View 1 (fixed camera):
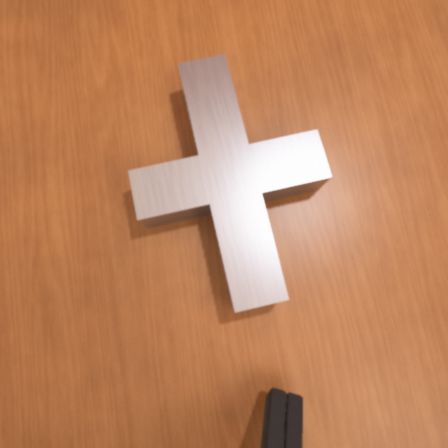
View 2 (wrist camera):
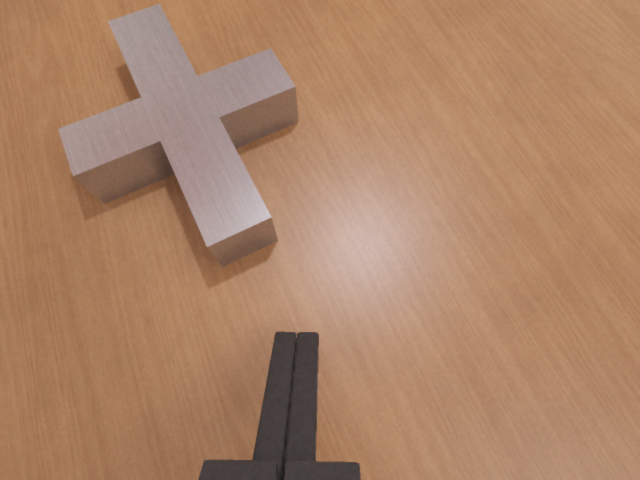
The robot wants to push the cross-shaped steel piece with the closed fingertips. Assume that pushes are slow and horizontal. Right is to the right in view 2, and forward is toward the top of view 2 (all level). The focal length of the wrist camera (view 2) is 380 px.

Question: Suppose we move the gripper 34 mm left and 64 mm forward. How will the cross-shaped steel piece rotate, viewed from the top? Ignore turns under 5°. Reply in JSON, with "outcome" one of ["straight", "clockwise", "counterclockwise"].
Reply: {"outcome": "straight"}

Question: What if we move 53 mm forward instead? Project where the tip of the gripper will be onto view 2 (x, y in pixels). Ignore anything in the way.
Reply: (300, 217)

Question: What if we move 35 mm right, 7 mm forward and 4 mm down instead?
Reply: (383, 325)

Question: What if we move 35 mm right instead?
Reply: (386, 342)
